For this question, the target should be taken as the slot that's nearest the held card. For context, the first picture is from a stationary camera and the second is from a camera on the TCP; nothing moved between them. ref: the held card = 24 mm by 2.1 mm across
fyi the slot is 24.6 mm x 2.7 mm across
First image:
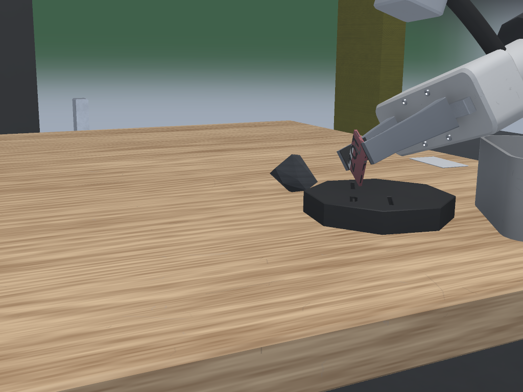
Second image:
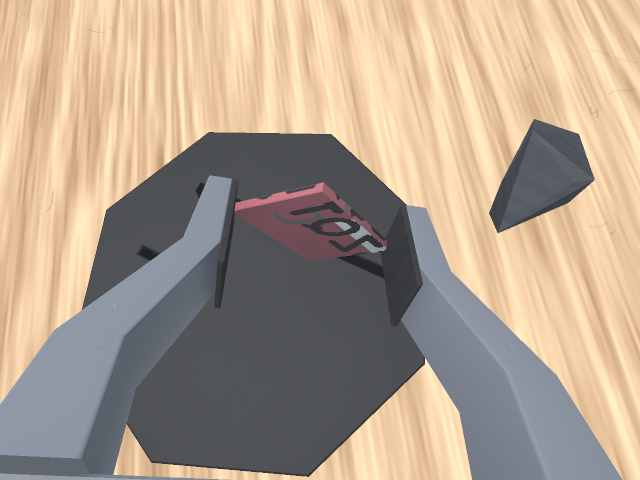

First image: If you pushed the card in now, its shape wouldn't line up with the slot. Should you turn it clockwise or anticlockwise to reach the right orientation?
Turn it clockwise.
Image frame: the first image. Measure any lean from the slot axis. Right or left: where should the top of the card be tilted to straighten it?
left
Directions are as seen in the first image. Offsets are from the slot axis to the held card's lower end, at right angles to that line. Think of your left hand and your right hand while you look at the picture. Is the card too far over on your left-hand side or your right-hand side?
It's too far over on the right-hand side.
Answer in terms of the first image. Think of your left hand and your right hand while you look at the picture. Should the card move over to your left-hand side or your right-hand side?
It should move over to the left-hand side.
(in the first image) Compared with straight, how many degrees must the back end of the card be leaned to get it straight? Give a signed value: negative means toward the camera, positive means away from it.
+28°
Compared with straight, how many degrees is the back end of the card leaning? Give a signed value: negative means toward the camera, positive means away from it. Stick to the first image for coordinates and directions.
-28°
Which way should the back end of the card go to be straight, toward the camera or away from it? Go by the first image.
Away from the camera, by 28°.
